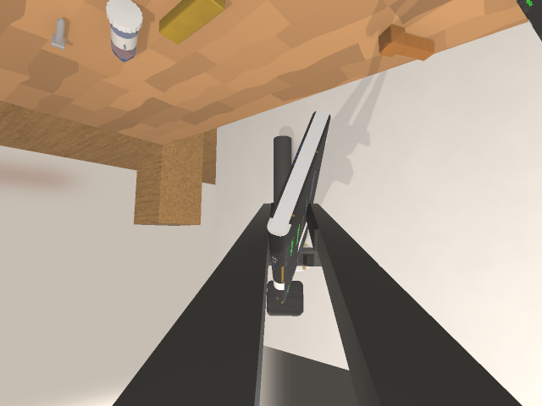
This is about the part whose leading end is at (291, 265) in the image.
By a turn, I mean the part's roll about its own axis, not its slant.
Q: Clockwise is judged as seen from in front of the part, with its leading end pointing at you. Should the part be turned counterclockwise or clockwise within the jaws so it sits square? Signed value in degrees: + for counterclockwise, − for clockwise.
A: -20

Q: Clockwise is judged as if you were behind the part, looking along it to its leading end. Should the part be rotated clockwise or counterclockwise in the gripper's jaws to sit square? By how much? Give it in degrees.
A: 20° counterclockwise

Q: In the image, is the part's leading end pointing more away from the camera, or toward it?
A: Away

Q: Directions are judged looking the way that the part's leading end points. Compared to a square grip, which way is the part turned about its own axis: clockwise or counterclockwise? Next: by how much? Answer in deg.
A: 20° clockwise
